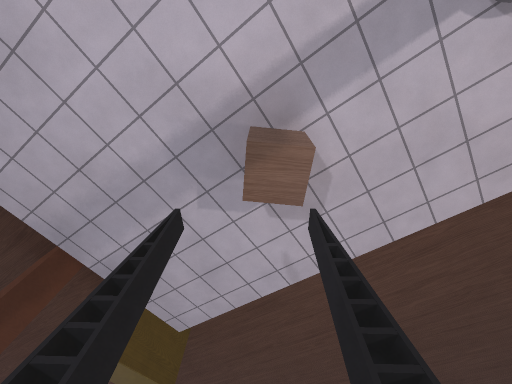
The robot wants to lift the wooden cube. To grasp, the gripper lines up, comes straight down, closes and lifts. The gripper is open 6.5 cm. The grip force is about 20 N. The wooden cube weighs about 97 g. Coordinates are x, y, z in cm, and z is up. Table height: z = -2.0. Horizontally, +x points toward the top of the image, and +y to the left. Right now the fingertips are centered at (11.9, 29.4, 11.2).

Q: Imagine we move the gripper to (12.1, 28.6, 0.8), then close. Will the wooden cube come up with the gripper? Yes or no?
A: No

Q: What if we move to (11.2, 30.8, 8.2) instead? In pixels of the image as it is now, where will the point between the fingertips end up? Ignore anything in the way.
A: (227, 200)

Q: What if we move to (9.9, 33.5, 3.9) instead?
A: (204, 187)
